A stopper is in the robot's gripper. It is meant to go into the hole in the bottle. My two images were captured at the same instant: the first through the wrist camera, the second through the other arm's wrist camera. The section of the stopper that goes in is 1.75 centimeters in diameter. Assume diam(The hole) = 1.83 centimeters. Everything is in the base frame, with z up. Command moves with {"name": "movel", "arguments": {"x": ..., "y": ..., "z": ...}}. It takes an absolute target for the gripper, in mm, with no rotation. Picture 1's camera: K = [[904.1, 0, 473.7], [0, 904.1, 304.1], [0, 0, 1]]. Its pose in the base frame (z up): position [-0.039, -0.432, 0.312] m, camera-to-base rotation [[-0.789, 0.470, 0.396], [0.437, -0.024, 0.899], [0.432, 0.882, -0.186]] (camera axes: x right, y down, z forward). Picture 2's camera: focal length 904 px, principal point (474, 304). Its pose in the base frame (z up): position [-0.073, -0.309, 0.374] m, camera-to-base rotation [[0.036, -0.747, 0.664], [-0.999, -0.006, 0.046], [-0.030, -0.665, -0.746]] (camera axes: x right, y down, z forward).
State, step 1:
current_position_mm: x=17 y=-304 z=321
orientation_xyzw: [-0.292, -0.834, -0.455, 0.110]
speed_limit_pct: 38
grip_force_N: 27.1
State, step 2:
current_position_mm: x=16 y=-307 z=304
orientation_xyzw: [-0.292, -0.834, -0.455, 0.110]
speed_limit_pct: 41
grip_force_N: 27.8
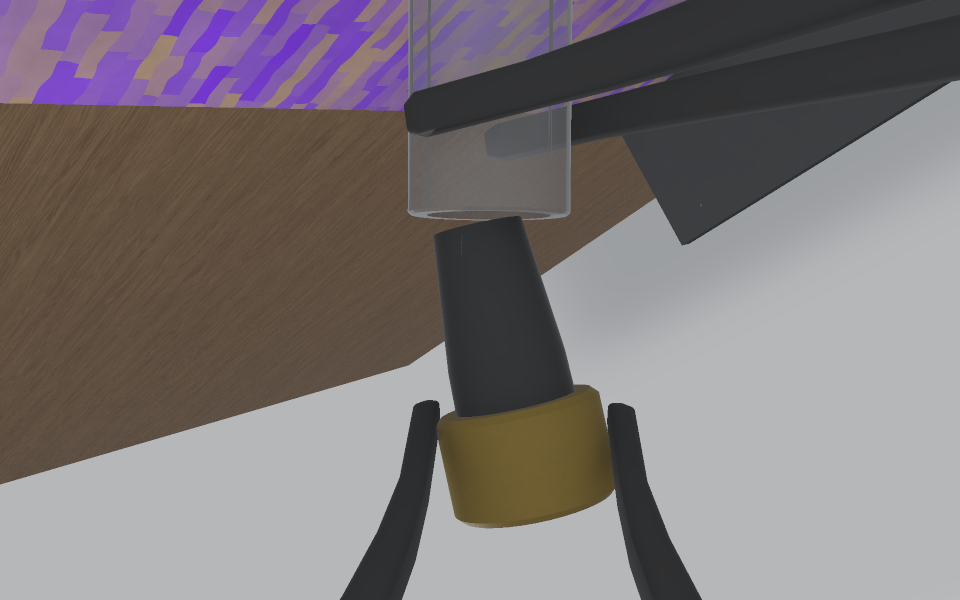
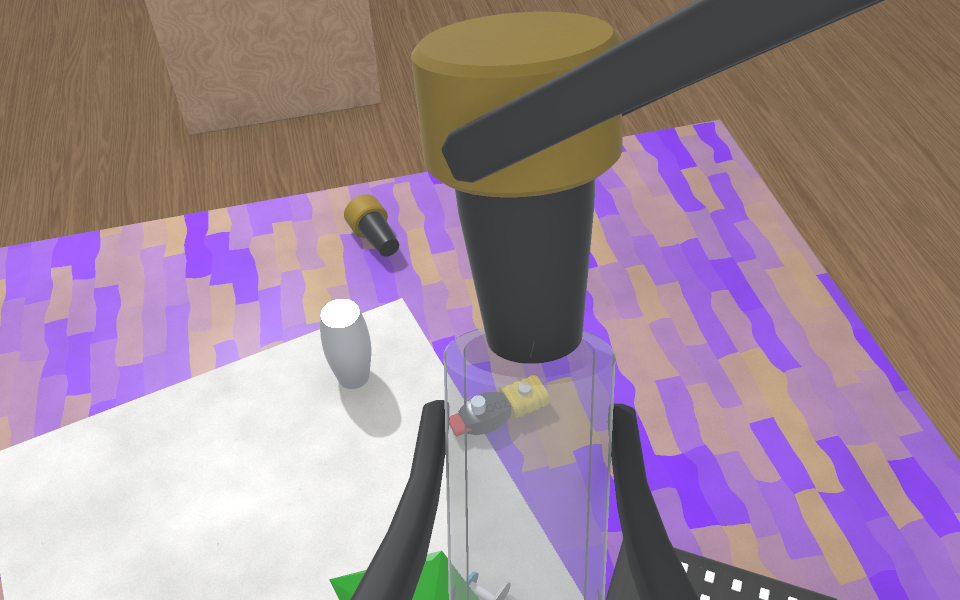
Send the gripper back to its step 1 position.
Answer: {"name": "movel", "arguments": {"x": 17, "y": -304, "z": 321}}
